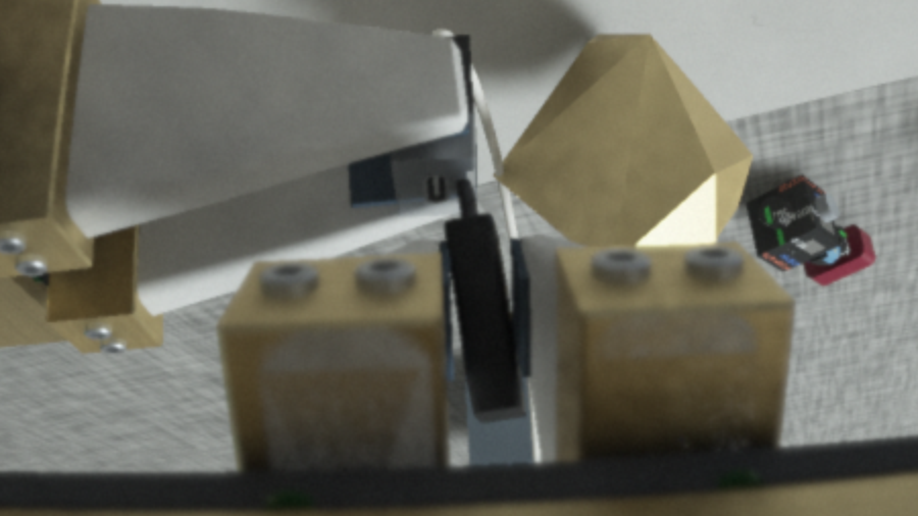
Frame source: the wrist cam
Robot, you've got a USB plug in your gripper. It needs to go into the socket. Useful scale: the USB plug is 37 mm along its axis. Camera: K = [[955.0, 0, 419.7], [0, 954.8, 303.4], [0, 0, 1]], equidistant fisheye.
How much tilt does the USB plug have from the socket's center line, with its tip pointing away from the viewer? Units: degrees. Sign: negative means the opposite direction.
-7

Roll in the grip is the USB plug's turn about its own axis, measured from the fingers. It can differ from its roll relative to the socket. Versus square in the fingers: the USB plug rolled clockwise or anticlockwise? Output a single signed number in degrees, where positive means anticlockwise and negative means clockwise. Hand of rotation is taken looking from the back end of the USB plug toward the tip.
7

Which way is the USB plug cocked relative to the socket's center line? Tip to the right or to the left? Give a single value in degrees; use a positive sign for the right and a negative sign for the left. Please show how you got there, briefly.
Tip at (465, 188)
30 mm back along its center line: (494, 372)
If it were straight, that would be at (474, 368)
The difference has a component of 20.2 px to the right
At about 6.71 px/mm, that's 20.2 / 6.71 = 3.0 mm
Its back end leans asin(3.0 / 30) = 6° that way, so its tip points to the left
So: -6

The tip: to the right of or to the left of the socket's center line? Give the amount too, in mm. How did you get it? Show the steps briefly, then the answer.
Tip at (465, 188), socket at (436, 189)
Gap along the axis ≈ 0.7 mm
Pushed straight in, it lands at (465, 184)
Its miss has a component of 29.0 px to the right
Scale that way ≈ 6.26 px/mm
Offset = 29.0 / 6.26 = 4.6 mm
So: Right, 4.6 mm

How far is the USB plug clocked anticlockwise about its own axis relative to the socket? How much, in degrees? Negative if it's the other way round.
7

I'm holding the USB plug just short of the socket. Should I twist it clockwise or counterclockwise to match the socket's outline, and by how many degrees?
Clockwise, 7 degrees.

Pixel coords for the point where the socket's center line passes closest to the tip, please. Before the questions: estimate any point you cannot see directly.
(436, 192)
